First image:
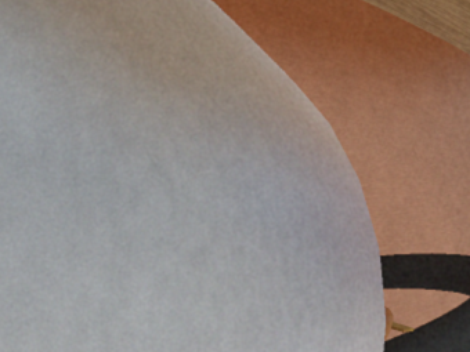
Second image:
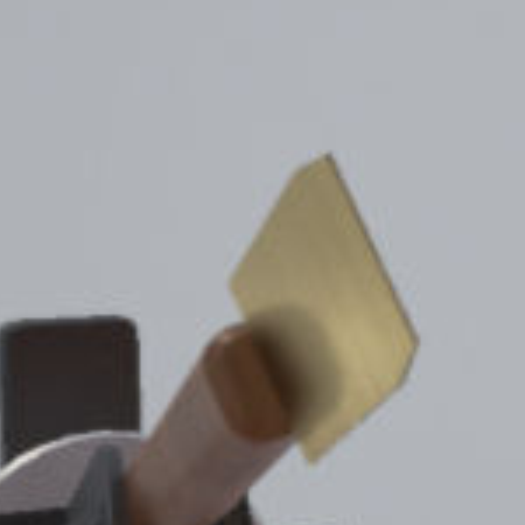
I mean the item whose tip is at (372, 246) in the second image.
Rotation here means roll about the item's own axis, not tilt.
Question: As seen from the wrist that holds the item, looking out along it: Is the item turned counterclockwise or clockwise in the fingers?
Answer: clockwise
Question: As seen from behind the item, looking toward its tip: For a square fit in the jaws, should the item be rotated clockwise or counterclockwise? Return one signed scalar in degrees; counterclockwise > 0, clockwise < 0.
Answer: 17.2
